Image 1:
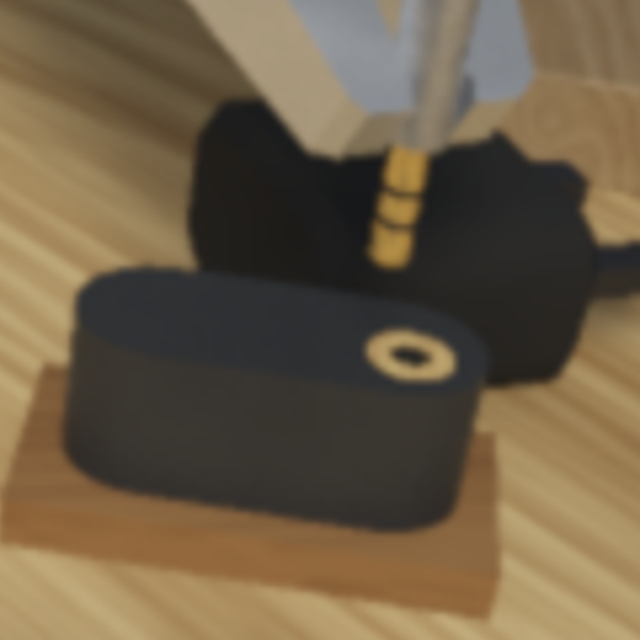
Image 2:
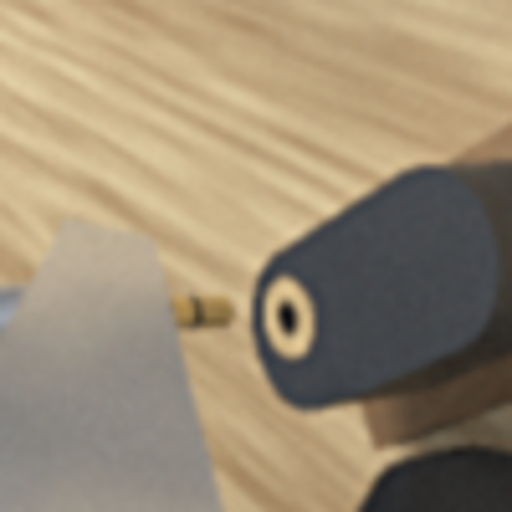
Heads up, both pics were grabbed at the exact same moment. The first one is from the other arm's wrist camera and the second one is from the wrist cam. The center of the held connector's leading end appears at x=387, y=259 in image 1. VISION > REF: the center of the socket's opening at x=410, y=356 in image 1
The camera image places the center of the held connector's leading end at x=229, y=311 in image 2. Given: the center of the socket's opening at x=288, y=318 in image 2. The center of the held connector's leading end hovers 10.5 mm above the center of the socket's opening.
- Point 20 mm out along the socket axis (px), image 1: x=445, y=173
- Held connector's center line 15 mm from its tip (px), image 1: x=416, y=123
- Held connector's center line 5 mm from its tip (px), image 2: x=188, y=312
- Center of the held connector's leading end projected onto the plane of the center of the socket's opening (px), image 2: x=306, y=301
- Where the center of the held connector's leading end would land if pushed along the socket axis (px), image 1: x=370, y=353
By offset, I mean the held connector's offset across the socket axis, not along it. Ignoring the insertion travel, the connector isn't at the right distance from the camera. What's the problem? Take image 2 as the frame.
It's too close to the camera.
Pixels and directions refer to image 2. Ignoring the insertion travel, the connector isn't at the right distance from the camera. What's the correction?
Move it farther from the camera.
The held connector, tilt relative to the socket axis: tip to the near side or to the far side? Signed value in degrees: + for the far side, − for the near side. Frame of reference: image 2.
-2
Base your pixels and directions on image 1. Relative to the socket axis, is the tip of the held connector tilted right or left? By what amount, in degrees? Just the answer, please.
2° left
